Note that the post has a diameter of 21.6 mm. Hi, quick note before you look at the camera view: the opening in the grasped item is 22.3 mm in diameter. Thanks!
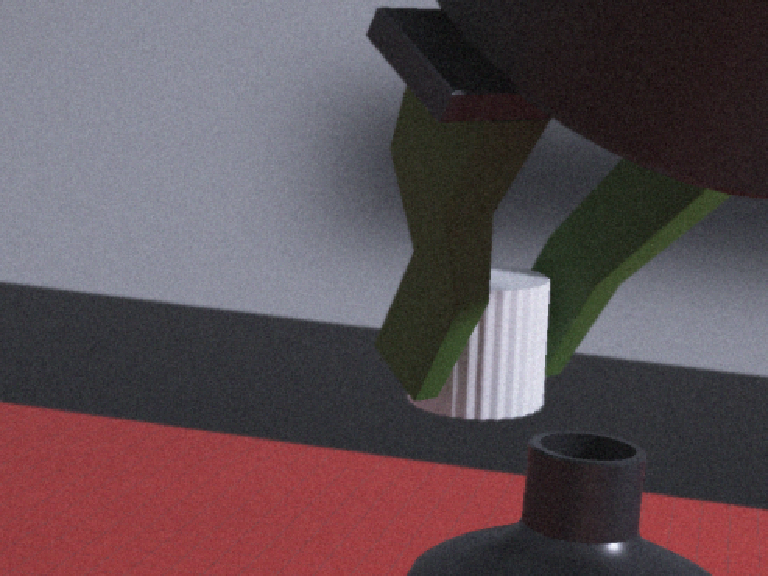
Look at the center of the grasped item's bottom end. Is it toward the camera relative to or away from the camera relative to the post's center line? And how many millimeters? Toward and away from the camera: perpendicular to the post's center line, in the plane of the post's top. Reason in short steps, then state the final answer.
Lower end at [475, 399], post at [587, 446]
Gap along the axis ≈ 0.9 mm
Pushed straight on, it lands at [474, 403]
Its miss has a component of 30.7 px away from the camera
Scale that way ≈ 1.31 px/mm
Offset = 30.7 / 1.31 = 23.4 mm
Answer: away, 23.4 mm

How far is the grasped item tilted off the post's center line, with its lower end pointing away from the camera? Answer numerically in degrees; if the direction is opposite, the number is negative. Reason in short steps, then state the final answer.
Lower end at [475, 399]
10 mm back along its center line: [477, 351]
If it were straight, that would be at [479, 350]
The difference has a component of 0.4 px toward the camera
At about 1.06 px/mm, that's 0.4 / 1.06 = 0.4 mm
Its top leans asin(0.4 / 10) = 2° that way, so its lower end points away from the camera
Answer: 2

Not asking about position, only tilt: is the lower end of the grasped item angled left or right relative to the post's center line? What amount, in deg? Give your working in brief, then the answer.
Lower end at [475, 399]
10 mm back along its center line: [477, 351]
If it were straight, that would be at [479, 350]
The difference has a component of 1.8 px left
At about 5.03 px/mm, that's 1.8 / 5.03 = 0.4 mm
Its top leans asin(0.4 / 10) = 2° that way, so its lower end points right
Answer: right, 2 degrees

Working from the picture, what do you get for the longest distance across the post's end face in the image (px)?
114 px

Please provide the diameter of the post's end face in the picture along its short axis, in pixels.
30 px

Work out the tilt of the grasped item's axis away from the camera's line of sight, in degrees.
74 degrees

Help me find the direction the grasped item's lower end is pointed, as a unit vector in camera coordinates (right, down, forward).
[-0.04, 0.98, 0.21]

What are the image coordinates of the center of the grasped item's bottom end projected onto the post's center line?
[588, 441]
